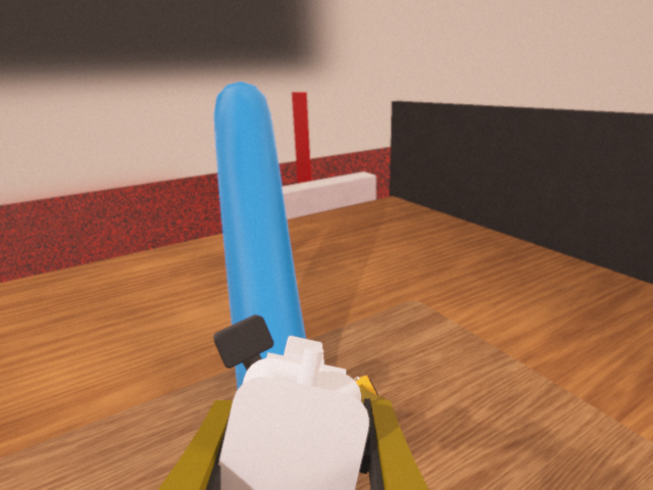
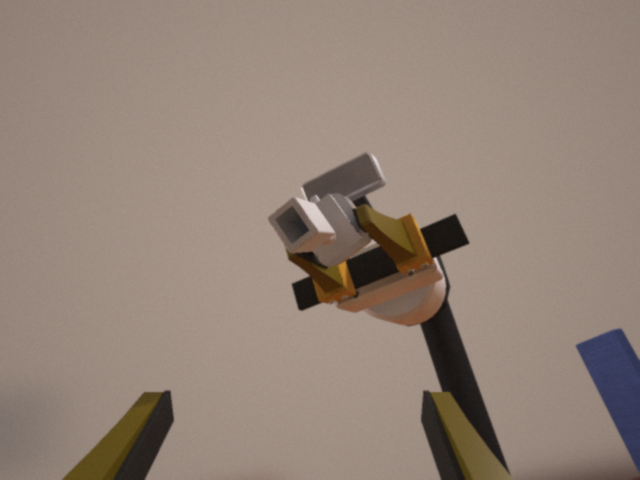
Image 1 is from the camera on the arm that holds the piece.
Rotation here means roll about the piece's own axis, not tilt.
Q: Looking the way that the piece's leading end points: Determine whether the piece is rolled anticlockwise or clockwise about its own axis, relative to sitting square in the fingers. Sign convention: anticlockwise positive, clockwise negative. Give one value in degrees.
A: -12.7

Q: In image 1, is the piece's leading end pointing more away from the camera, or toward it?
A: Away
